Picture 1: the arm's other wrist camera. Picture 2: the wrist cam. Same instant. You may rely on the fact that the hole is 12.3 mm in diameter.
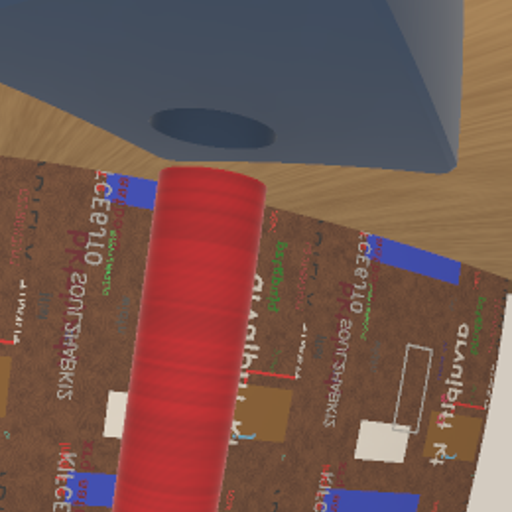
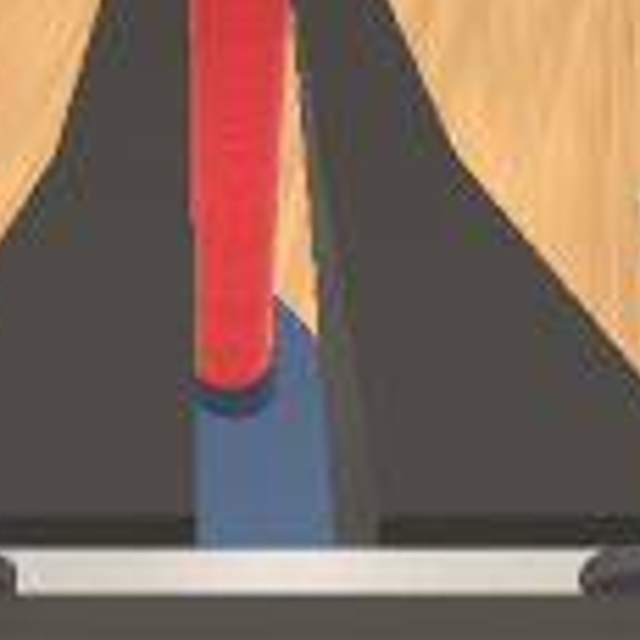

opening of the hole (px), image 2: [232, 374]
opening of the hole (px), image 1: [213, 129]
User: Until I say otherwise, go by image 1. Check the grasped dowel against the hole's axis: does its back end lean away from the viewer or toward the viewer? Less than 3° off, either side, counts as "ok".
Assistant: ok
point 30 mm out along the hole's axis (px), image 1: [169, 436]
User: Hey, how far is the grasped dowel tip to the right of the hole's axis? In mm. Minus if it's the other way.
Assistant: 0.6
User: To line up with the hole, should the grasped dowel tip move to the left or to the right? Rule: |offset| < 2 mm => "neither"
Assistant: neither
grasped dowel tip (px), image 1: [212, 180]
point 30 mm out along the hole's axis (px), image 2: [237, 205]
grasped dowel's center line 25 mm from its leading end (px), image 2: [233, 206]
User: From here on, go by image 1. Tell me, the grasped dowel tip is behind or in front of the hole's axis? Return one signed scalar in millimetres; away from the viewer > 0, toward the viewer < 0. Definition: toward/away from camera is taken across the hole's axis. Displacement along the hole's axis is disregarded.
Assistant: -0.3
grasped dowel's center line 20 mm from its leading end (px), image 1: [183, 388]
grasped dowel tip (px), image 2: [228, 350]
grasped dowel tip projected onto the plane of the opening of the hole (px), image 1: [219, 129]
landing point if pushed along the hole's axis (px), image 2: [228, 377]
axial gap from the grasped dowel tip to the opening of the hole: 5.2 mm
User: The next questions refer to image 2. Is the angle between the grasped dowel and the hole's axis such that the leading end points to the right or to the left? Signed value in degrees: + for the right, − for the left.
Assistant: 0.0
